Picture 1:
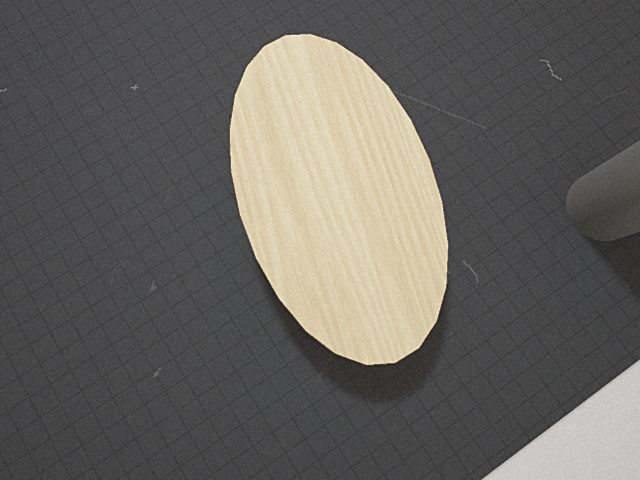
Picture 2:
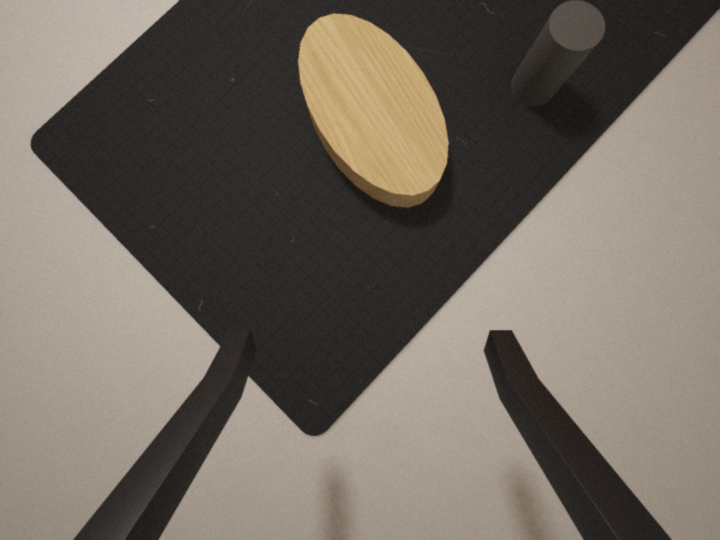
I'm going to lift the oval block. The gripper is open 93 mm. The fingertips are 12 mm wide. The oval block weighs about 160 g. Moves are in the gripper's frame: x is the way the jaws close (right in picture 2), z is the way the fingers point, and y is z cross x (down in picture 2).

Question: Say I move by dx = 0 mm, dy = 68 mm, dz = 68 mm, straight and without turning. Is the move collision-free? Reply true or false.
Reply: true

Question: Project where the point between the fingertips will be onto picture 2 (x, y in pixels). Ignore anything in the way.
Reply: [369, 328]

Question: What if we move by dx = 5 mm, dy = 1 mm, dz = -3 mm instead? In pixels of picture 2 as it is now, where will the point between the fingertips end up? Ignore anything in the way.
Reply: [381, 347]

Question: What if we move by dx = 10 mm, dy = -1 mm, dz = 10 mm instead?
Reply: [393, 321]

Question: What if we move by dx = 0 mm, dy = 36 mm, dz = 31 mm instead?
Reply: [369, 341]

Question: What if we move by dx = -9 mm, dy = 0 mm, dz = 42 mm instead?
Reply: [349, 274]
